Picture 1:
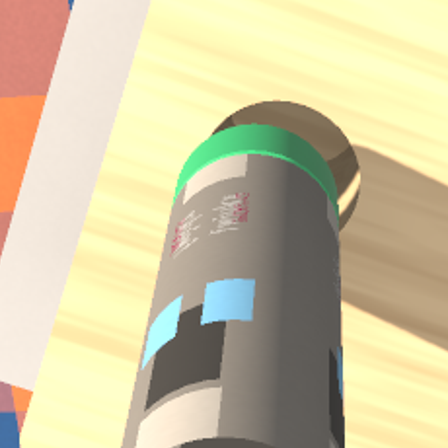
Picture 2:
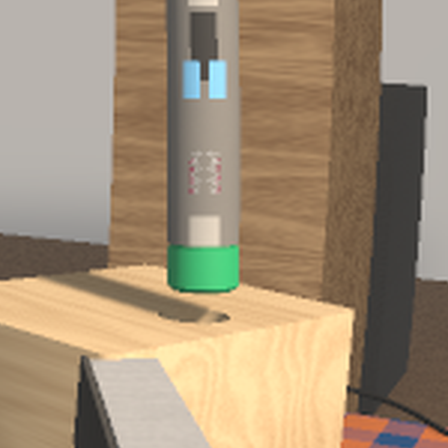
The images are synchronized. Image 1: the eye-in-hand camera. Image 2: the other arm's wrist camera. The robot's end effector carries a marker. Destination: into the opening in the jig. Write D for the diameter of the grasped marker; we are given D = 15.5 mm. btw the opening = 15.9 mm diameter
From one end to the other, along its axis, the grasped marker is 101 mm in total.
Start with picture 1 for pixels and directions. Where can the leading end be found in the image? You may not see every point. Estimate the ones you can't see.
(256, 199)

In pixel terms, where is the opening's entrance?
(279, 179)

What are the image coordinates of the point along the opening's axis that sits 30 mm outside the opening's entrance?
(254, 286)

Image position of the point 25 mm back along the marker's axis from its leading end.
(248, 297)

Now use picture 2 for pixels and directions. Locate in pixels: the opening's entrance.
(193, 315)

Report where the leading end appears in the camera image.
(202, 289)

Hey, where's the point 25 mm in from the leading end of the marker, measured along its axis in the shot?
(203, 172)

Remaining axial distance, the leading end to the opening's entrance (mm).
6.0 mm

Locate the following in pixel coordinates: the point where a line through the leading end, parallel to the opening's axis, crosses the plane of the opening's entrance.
(201, 316)

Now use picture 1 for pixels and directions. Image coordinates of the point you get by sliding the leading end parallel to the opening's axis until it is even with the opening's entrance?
(261, 180)

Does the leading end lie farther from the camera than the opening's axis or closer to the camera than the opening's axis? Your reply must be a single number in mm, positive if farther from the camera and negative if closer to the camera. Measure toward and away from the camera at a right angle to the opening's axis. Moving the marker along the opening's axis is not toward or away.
0.5

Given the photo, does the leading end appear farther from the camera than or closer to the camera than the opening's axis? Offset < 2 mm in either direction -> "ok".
ok

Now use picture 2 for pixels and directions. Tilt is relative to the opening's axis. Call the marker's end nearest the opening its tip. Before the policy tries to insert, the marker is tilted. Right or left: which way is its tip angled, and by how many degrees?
Right, 2.3 degrees

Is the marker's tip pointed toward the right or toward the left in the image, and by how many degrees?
Toward the right, 2.3°
